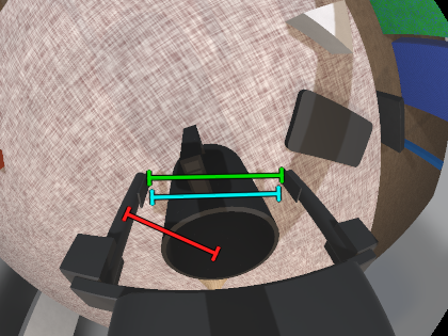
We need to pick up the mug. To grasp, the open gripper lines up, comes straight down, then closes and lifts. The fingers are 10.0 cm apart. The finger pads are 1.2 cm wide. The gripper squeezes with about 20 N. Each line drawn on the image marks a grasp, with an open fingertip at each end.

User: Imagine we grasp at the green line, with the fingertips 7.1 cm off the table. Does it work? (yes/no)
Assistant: yes
